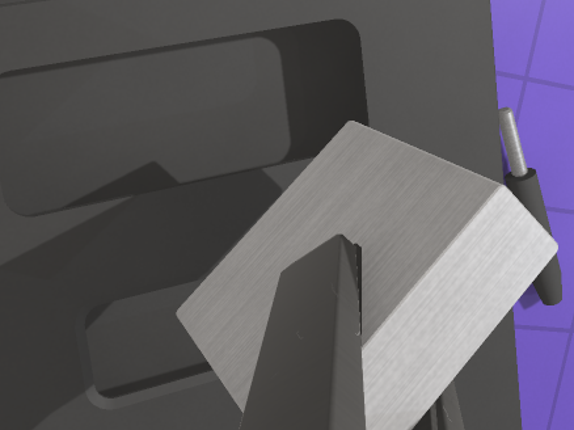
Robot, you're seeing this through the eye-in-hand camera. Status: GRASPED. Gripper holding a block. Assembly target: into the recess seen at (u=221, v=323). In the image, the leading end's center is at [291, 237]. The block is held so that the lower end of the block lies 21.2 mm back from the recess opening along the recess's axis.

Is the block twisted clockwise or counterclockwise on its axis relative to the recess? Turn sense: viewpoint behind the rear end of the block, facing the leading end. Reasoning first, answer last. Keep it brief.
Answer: Across its leading end, its midline runs from [202, 337] to [375, 143]
Matched to the recess, that would run from [165, 269] to [404, 209]
So it's rolled about 37° counterclockwise
=> counterclockwise
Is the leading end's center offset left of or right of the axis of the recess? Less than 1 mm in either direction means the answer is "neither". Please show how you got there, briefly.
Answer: Leading end at [291, 237], recess at [221, 323]
Gap along the axis ≈ 21.2 mm
Pushed straight in, it lands at [259, 207]
Its miss has a component of 40.6 px right
Scale that way ≈ 4.62 px/mm
Offset = 40.6 / 4.62 = 8.8 mm
=> right
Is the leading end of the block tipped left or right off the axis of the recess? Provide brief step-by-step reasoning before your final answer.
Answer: Leading end at [291, 237]
50 mm back along its center line: [409, 333]
If it were straight, that would be at [400, 341]
The difference has a component of 9.3 px right
At about 6.32 px/mm, that's 9.3 / 6.32 = 1.5 mm
Its rear end leans asin(1.5 / 50) = 2° that way, so its leading end points left
=> left
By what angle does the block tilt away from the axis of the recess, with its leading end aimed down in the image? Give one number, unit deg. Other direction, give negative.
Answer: 1
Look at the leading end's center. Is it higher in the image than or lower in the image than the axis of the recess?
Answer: higher
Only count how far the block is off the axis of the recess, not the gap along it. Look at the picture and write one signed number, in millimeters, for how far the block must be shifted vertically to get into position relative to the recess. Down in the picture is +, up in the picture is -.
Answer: +24.3 mm
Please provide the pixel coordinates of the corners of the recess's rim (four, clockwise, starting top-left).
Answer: [82, 310], [335, 247], [344, 334], [98, 404]
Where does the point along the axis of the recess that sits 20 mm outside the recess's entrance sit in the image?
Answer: [247, 362]
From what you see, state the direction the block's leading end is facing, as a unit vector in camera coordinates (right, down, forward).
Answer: [-0.41, -0.12, 0.90]
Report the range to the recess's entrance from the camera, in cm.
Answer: 21.7 cm
